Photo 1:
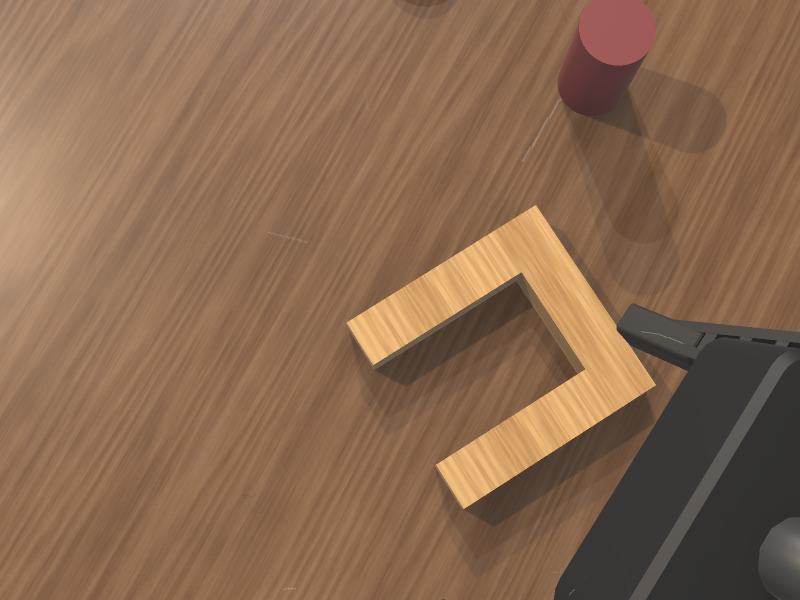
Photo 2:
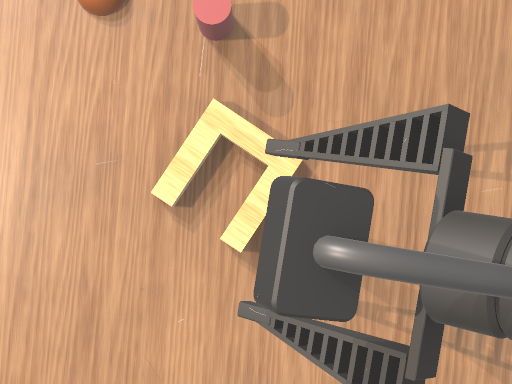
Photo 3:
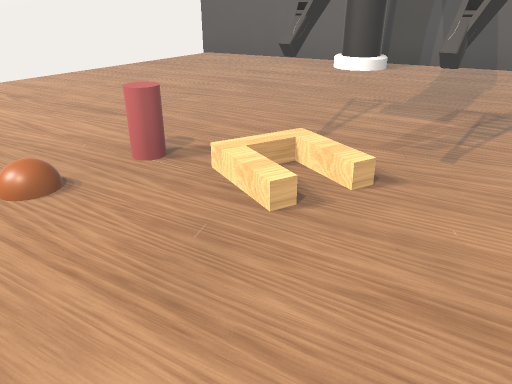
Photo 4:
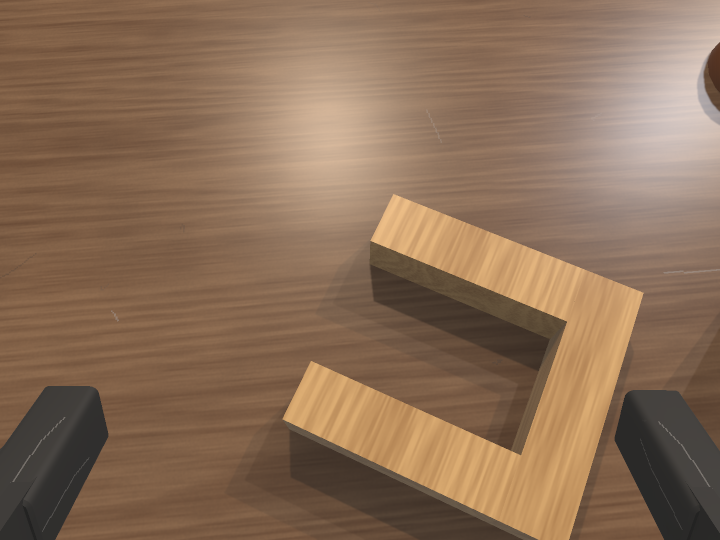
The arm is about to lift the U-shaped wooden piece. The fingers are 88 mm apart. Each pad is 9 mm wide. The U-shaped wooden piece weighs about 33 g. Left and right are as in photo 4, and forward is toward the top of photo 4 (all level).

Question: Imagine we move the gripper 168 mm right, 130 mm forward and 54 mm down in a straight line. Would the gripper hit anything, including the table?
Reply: Yes
